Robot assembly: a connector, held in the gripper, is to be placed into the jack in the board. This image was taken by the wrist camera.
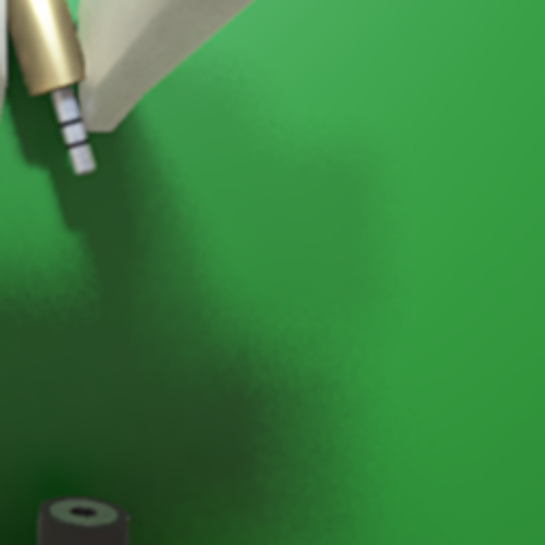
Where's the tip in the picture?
(86,172)
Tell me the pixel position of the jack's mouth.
(83,512)
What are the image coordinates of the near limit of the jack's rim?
(83,517)
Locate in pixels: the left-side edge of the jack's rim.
(69,510)
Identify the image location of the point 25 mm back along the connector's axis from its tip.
(39,20)
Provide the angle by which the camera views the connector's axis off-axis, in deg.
87.0°
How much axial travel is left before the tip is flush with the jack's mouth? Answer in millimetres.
50.1 mm
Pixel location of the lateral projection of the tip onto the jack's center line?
(88,173)
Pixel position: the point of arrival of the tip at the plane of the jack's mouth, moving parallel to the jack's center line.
(81,504)
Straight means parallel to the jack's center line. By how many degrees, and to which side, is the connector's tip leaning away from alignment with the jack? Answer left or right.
17.8 degrees, right
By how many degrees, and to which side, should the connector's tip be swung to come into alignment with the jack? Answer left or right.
17.8 degrees, left
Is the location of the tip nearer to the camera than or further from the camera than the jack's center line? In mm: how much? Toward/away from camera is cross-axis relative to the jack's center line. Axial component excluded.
further, 3.2 mm
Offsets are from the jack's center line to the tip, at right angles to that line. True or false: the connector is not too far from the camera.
False
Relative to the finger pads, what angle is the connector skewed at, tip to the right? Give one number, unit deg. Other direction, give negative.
18.0
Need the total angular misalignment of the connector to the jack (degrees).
18.0°
